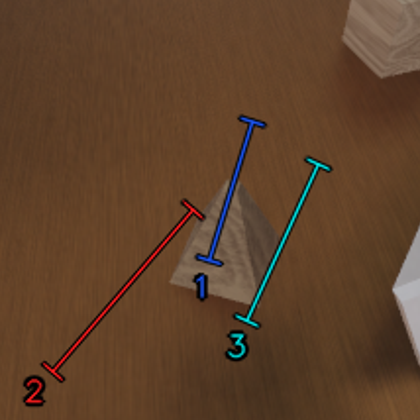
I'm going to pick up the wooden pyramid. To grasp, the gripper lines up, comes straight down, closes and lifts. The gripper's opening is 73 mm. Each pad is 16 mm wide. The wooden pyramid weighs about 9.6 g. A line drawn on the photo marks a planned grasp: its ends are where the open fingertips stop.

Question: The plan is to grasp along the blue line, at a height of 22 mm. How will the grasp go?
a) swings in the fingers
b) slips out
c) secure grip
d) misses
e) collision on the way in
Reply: c
